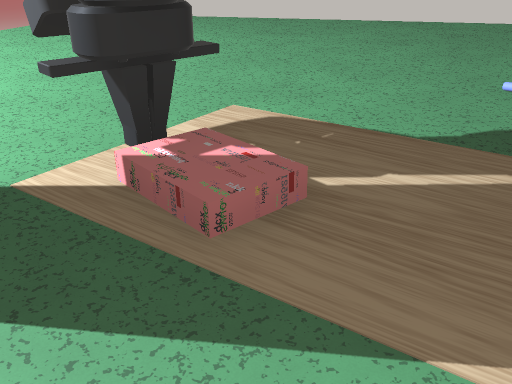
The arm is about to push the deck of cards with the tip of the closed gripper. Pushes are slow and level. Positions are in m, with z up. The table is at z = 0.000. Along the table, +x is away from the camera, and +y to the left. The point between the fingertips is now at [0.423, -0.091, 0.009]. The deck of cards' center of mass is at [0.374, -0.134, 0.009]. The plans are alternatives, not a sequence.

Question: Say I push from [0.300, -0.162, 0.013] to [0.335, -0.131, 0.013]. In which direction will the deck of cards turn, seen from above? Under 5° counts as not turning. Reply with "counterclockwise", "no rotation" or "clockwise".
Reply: clockwise

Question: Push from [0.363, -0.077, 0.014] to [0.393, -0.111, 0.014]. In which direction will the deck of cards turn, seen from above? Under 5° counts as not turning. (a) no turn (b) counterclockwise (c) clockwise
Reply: c

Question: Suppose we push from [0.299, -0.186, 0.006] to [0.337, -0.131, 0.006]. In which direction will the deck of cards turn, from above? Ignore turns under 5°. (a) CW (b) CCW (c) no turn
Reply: a

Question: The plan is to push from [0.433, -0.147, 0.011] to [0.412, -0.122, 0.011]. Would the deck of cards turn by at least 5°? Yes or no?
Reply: Yes

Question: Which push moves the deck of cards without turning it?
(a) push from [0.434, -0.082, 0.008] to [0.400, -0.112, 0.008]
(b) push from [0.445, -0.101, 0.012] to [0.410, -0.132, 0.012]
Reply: (a)

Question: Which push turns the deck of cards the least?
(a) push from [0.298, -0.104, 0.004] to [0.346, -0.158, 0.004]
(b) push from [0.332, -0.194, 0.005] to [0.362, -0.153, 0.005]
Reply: (b)
